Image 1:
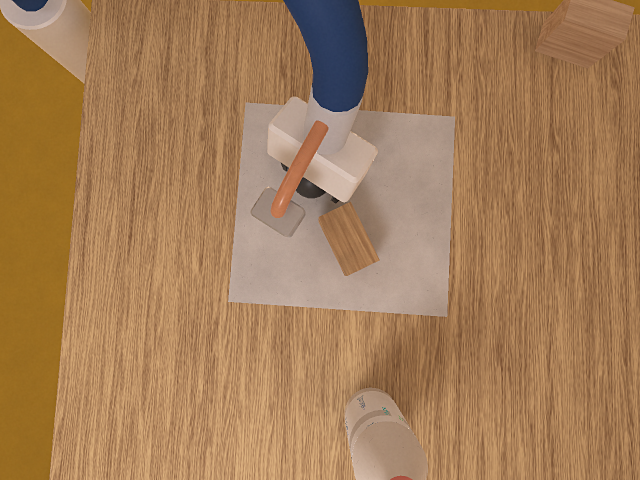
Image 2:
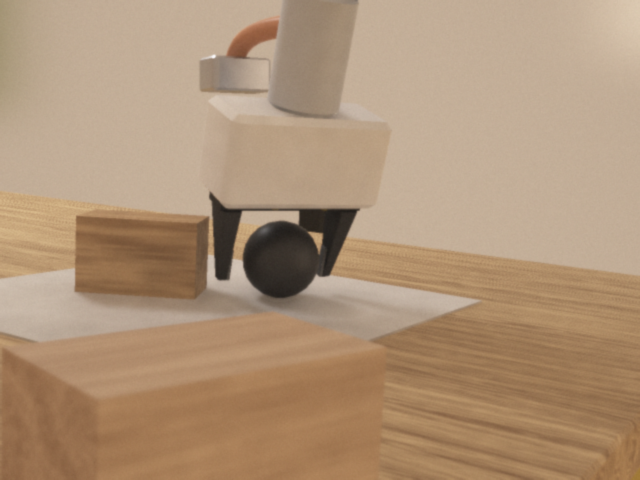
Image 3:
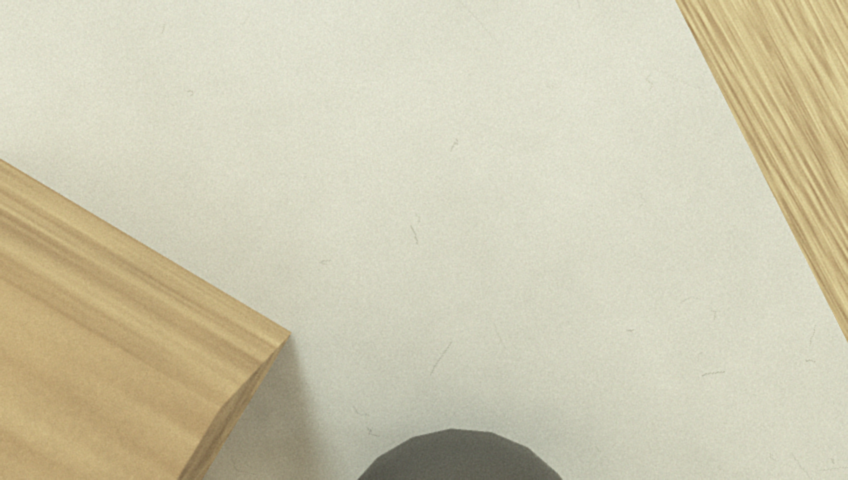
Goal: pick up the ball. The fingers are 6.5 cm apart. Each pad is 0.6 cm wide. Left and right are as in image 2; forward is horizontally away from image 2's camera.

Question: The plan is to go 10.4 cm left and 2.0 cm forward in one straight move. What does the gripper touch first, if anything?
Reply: The ball
